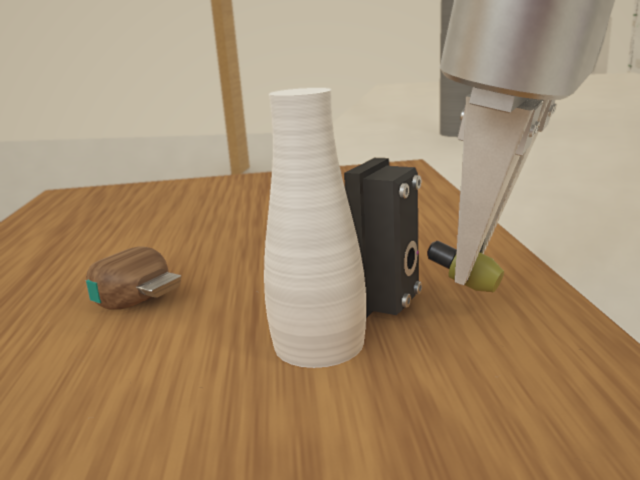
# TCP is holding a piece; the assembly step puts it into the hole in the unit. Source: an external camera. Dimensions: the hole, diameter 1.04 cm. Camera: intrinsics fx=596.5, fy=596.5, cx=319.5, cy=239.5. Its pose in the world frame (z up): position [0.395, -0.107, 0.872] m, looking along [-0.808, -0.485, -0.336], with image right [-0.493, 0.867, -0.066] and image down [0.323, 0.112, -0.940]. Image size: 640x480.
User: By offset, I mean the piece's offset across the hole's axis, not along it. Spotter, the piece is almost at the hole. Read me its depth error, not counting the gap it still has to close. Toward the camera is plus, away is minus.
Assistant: -8 mm
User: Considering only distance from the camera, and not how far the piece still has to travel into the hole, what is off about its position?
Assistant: It is too far from the camera
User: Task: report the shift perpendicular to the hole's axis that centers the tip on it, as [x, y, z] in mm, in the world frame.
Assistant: [9.4, 0.0, -2.2]
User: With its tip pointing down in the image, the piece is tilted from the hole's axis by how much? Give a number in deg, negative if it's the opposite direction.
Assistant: -18
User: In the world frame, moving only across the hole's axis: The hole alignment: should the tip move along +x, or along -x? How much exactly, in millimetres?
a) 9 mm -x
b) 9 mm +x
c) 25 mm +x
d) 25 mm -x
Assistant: b
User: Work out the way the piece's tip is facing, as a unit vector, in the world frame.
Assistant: [-0.11, -0.95, 0.29]
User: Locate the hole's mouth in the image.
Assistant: (410, 258)
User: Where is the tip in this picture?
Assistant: (430, 248)
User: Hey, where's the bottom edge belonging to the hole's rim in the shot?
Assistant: (409, 269)
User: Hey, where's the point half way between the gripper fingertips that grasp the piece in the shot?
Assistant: (467, 272)
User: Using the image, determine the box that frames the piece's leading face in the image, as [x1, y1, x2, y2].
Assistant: [426, 241, 434, 255]
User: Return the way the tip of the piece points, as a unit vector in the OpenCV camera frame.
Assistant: [-0.79, -0.42, 0.45]
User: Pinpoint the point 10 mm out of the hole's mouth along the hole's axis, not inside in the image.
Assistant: (431, 261)
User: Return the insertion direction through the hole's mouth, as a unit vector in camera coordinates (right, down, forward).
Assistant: [-0.87, -0.11, 0.48]
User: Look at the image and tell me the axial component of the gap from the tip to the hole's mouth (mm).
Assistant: 6
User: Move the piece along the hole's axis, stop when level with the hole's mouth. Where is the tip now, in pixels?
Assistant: (418, 247)
